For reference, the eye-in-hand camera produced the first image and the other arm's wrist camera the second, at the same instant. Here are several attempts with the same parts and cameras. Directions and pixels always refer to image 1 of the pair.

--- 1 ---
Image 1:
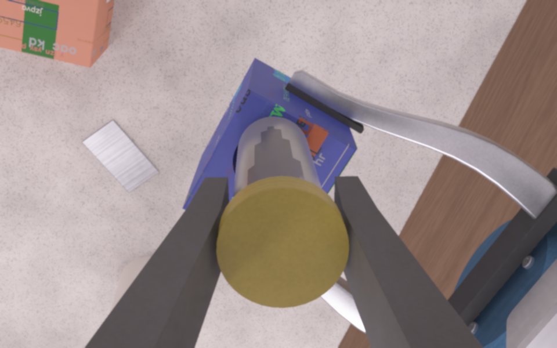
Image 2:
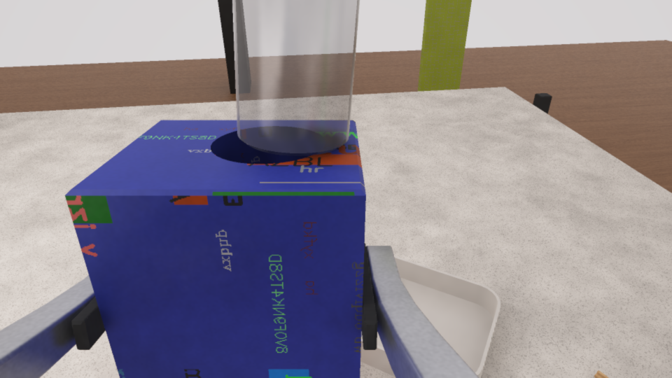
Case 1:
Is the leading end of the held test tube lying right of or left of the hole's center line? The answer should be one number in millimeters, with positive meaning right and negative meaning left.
+1.5

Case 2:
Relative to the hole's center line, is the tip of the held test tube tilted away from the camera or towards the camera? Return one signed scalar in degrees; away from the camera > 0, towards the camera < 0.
+3

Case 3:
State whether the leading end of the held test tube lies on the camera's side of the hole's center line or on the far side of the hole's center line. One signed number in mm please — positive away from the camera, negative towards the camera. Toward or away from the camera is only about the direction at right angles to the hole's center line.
-5.0
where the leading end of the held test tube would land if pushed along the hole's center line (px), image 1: [273, 149]
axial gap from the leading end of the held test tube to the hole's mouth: 0.8 mm

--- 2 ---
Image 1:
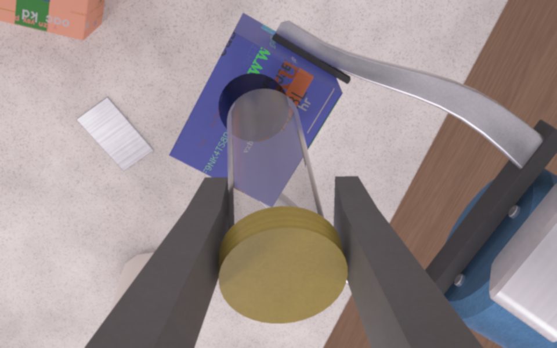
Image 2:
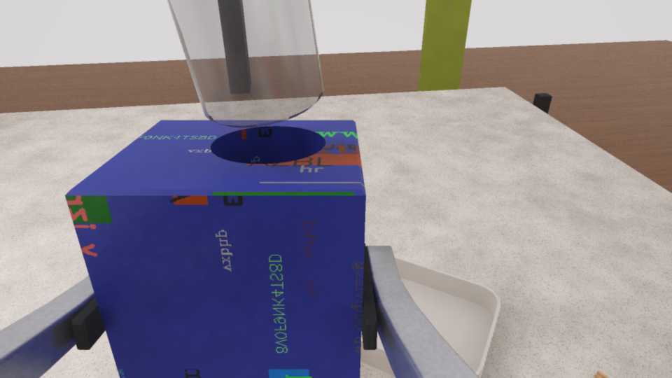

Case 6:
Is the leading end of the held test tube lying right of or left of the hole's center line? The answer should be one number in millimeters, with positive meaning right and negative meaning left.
+3.6

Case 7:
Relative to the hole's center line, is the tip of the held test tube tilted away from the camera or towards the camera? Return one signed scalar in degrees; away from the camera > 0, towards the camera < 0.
-10

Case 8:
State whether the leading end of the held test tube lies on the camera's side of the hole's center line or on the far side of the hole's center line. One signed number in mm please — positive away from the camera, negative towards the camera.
+1.0
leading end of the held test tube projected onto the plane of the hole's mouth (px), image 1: [264, 112]
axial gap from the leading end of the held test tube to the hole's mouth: 9.6 mm

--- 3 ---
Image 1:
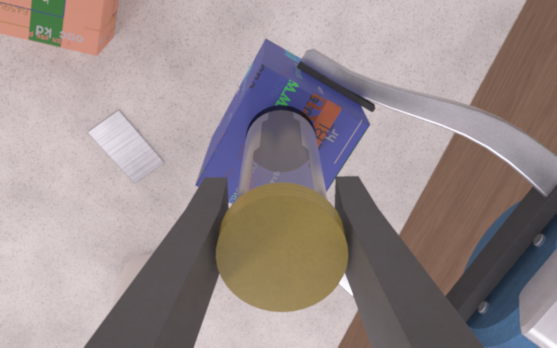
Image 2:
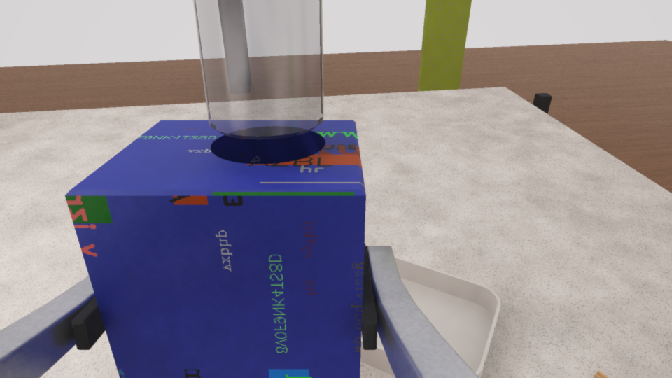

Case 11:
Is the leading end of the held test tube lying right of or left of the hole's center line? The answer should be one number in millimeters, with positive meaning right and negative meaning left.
0.0

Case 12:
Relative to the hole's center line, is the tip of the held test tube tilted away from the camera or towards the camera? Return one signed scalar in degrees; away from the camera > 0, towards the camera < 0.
0

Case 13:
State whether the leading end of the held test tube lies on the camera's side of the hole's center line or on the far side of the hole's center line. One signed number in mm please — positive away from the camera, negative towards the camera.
0.0
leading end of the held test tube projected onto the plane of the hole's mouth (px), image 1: [281, 139]
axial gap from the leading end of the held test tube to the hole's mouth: 4.3 mm

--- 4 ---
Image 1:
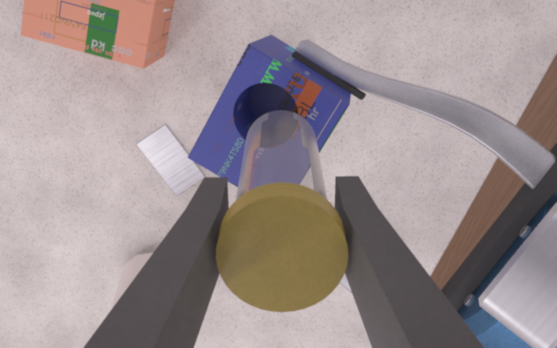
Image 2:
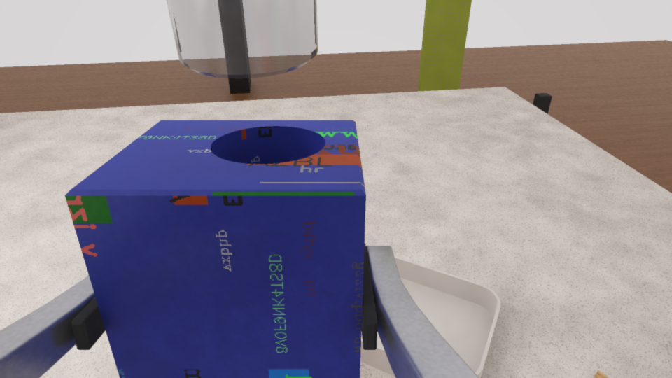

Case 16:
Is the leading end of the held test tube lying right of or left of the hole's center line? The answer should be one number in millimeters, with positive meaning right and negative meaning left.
+8.3

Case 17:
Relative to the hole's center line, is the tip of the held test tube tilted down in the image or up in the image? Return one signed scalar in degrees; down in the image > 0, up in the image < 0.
-5

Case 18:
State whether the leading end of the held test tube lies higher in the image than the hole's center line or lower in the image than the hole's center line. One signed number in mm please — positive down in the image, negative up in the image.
+5.3
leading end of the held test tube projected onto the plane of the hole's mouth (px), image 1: [288, 130]
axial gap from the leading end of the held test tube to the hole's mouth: 19.0 mm
